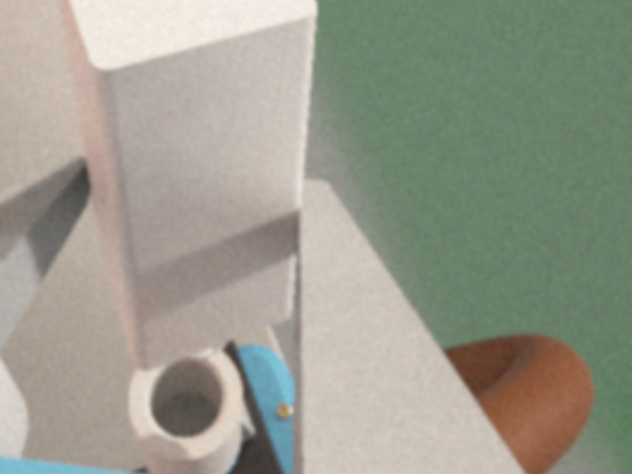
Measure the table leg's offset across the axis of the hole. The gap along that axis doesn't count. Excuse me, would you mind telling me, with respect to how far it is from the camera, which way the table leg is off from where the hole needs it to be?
Too far from the camera
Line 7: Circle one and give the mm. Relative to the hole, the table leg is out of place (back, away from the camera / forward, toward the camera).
Back, away from the camera, 4.3 mm
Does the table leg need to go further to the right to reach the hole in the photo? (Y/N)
N
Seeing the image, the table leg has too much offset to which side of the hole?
The right
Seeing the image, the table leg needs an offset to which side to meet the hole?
The left
